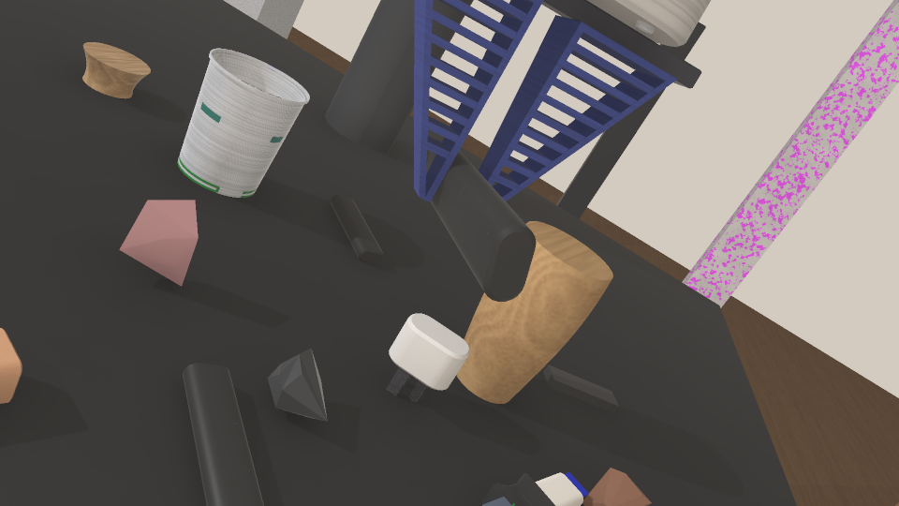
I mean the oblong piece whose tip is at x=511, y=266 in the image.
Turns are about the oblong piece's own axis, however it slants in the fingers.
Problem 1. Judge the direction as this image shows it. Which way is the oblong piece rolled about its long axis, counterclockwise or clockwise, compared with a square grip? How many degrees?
Counterclockwise, 15°
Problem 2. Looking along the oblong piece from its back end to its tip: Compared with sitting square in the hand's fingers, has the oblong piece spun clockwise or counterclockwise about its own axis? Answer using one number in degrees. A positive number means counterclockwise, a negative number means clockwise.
-15
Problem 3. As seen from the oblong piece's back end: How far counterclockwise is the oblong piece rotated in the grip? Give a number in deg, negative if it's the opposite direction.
-15
